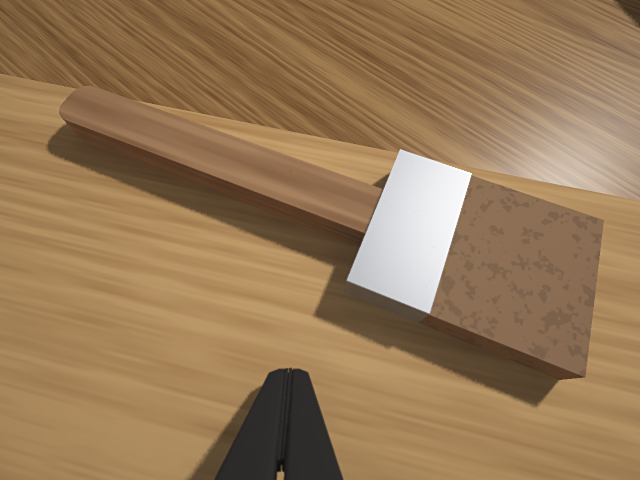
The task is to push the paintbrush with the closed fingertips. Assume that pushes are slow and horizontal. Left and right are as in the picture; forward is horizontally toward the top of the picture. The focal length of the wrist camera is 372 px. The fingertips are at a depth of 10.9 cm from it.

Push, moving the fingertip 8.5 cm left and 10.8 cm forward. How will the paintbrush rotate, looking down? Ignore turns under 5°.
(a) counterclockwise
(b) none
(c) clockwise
c
